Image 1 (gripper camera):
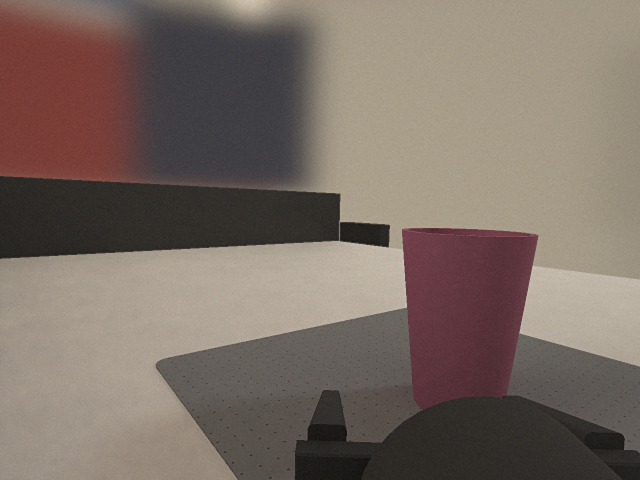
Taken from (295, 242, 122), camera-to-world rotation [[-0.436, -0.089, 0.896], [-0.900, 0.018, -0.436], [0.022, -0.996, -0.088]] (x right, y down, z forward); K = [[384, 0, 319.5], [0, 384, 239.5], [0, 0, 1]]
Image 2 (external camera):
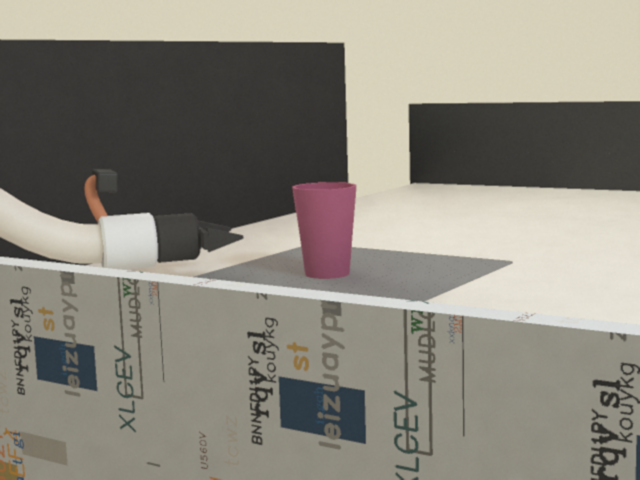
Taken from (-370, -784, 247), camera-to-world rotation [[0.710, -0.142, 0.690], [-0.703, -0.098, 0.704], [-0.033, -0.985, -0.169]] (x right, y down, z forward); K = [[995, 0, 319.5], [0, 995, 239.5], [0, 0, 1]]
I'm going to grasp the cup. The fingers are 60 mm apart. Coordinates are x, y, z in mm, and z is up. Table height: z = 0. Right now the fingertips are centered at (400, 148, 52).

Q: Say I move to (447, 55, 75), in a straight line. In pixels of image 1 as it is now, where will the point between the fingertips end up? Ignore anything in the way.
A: (494, 290)

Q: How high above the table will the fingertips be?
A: 75 mm

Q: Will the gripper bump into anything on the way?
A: Yes.

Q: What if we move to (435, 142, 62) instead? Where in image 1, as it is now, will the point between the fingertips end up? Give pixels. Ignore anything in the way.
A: (381, 340)

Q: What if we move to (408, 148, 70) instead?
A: (408, 342)

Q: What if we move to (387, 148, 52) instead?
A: (446, 414)

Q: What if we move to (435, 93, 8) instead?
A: (453, 427)

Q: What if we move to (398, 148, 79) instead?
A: (427, 326)

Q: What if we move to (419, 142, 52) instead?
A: (400, 376)

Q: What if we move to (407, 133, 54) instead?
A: (437, 377)

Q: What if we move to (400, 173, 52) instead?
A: (360, 412)
